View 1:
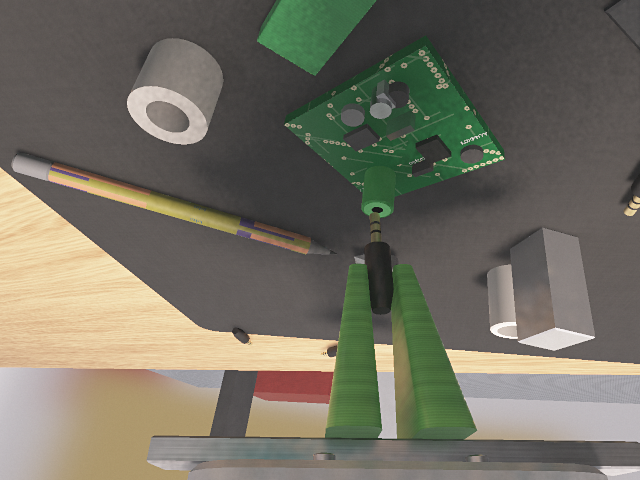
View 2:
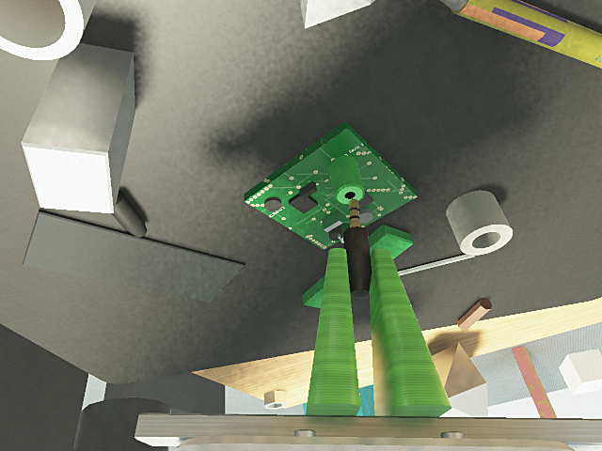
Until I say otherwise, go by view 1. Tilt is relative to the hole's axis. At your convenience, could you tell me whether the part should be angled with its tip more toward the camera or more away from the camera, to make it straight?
Toward

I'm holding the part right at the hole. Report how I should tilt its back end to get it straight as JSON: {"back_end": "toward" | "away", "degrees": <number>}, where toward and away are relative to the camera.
{"back_end": "away", "degrees": 4}

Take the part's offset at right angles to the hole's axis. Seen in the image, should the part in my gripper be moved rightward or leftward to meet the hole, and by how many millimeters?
Rightward, 0.8 mm

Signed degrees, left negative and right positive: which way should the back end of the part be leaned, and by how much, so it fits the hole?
-7°
